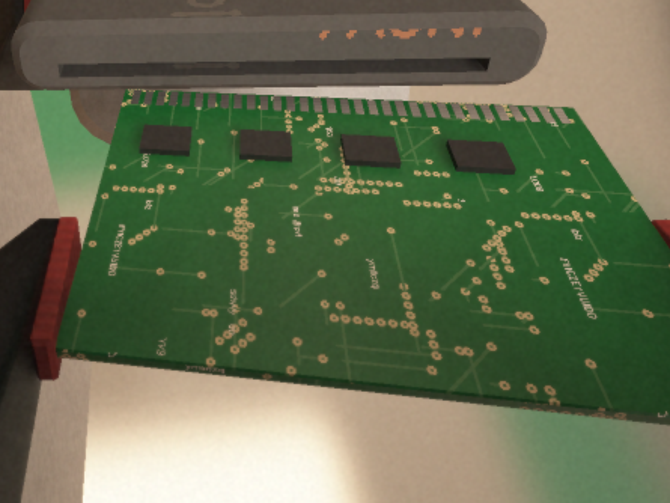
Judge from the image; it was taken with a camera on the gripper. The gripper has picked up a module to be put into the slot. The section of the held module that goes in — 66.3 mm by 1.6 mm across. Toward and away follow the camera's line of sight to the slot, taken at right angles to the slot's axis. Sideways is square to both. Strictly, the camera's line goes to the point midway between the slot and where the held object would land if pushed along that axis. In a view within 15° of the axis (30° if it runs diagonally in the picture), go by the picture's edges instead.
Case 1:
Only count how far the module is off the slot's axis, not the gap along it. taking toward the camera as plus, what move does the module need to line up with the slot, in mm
+7.0 mm
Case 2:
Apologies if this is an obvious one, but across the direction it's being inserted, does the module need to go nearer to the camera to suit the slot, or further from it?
nearer
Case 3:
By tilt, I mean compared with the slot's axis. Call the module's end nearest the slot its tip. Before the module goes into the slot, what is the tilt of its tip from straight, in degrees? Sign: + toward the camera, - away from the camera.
+2°
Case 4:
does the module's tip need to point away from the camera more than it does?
yes
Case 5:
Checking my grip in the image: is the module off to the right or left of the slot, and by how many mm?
Right, 8.5 mm
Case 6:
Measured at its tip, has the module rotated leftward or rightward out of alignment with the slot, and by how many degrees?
Rightward, 6°
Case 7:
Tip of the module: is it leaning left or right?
Right.
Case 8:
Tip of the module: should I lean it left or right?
Left.
